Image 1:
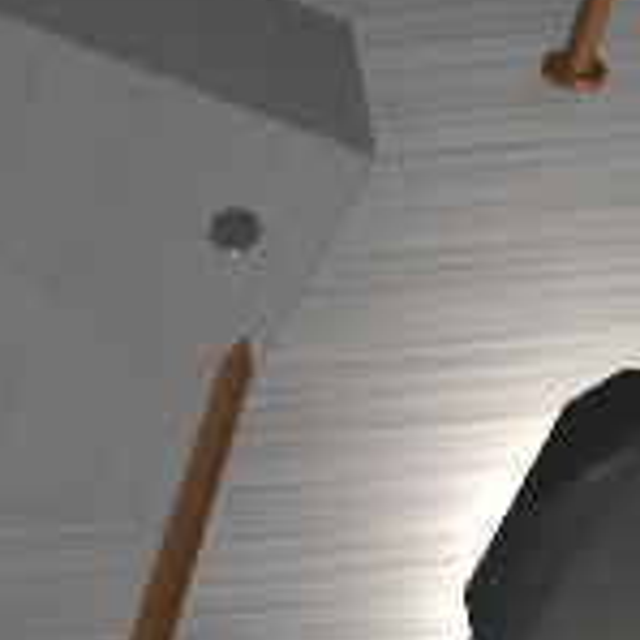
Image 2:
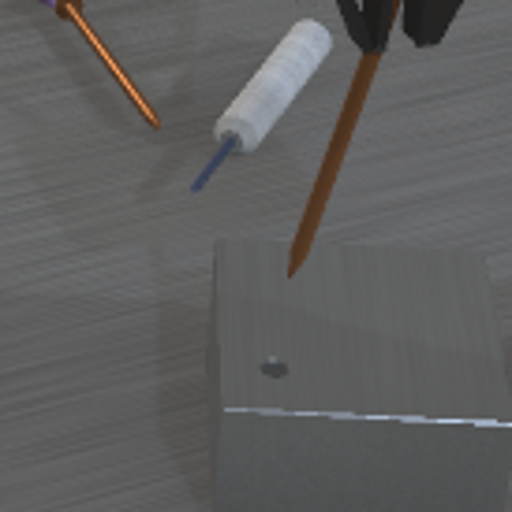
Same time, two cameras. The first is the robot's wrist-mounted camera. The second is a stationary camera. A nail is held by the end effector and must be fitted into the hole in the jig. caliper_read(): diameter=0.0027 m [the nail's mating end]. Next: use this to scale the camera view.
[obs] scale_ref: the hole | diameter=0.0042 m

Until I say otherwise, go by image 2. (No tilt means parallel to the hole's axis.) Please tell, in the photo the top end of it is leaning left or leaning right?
right
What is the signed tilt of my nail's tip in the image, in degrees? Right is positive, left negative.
-12°
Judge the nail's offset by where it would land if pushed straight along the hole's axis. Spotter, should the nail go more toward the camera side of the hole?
No
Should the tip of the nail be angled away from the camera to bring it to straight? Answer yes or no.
yes
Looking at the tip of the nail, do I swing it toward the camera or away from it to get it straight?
Away
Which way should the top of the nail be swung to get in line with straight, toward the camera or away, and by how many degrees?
Toward the camera, 4°
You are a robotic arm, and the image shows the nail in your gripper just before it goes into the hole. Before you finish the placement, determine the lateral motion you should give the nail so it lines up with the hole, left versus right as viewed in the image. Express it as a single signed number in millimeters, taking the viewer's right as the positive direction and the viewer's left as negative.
-0.8 mm
